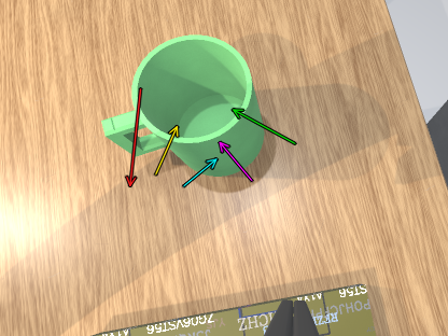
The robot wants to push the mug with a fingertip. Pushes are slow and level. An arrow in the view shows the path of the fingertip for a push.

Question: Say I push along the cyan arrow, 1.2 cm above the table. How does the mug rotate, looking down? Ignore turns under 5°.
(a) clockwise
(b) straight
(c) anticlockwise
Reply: c
